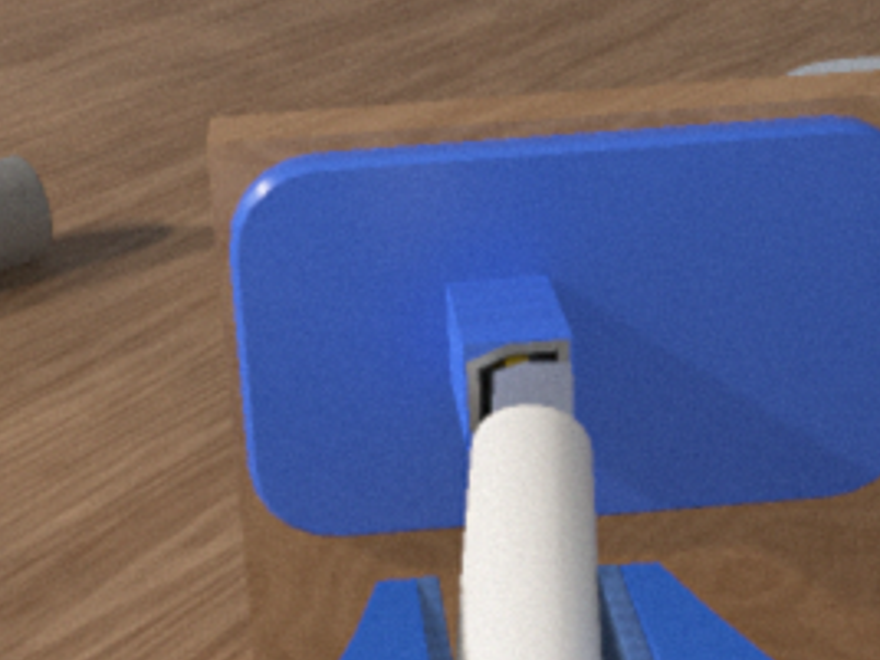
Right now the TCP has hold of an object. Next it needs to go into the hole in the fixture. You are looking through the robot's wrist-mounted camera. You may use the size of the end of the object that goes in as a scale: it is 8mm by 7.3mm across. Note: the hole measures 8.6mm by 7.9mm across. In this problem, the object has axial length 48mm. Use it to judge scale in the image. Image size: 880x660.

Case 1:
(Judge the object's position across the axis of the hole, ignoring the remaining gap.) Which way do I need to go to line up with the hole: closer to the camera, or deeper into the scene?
Deeper into the scene.
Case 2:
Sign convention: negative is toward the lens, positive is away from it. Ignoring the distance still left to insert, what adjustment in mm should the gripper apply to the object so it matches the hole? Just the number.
0.9
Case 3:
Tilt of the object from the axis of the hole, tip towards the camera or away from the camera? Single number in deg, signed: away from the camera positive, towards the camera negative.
-2.2
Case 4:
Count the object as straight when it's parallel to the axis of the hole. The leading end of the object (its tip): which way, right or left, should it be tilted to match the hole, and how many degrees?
Left, 10.7°
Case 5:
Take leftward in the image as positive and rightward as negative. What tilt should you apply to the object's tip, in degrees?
10.7°
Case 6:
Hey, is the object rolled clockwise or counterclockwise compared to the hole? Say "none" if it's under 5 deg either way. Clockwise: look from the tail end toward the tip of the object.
none
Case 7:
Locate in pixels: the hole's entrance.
(519, 393)
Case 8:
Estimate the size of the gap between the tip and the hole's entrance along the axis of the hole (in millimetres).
3.0 mm
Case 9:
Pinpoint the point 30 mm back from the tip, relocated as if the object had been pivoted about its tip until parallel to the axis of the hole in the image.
(595, 583)
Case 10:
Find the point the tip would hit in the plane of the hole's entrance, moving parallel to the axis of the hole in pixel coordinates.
(528, 381)
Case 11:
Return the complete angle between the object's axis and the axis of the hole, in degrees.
10.9 deg
